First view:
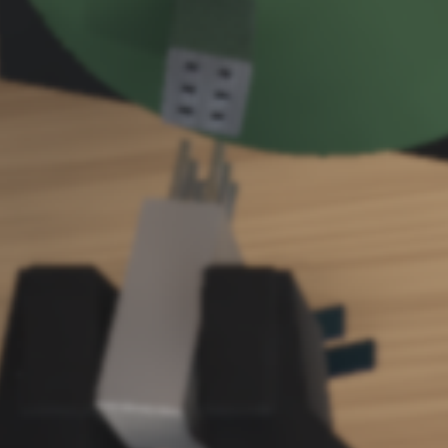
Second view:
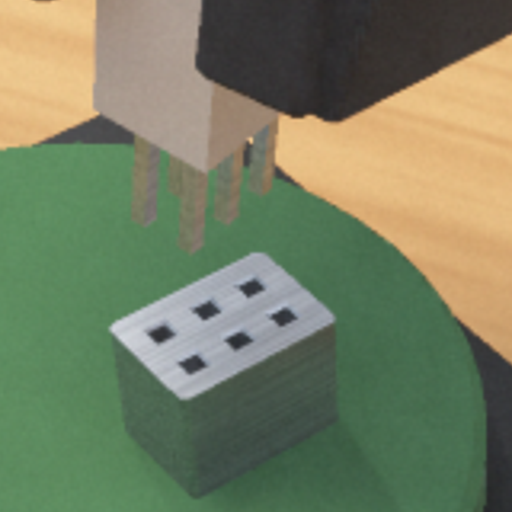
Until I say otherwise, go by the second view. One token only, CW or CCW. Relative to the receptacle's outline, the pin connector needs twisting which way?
CW
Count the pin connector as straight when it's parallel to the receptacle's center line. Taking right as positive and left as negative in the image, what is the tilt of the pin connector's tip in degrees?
-8°
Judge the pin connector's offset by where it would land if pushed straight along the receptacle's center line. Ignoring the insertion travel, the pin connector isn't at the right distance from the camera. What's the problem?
It's too far from the camera.
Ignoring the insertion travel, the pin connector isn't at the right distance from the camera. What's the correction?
Bring it closer to the camera.
